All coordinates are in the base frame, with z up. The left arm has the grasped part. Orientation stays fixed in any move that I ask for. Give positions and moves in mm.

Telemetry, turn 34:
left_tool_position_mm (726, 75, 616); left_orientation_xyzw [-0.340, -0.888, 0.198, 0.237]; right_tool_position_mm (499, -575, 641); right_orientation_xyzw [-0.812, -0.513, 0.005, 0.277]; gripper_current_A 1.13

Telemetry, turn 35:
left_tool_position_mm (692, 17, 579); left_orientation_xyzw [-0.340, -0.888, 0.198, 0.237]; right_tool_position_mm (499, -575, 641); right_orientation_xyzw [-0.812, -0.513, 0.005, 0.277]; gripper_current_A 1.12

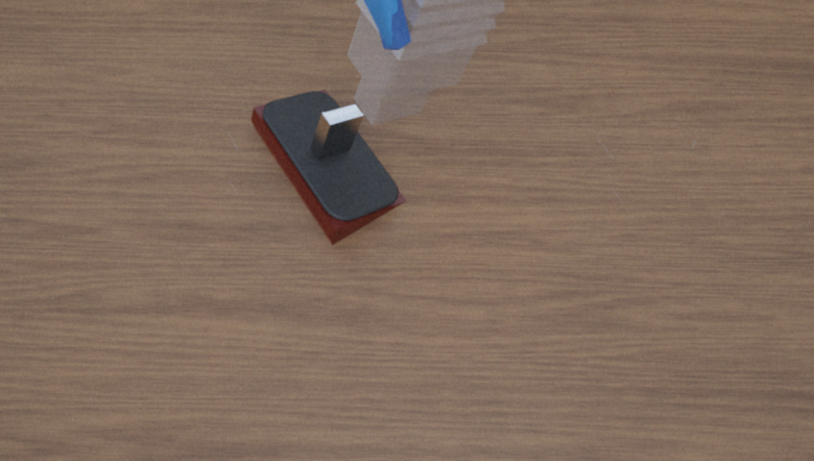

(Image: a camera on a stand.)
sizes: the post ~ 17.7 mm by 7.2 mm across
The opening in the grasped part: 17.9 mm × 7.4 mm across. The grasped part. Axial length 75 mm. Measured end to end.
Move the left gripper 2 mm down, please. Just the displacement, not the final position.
(0, 0, -2)
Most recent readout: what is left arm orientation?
[-0.340, -0.888, 0.198, 0.237]
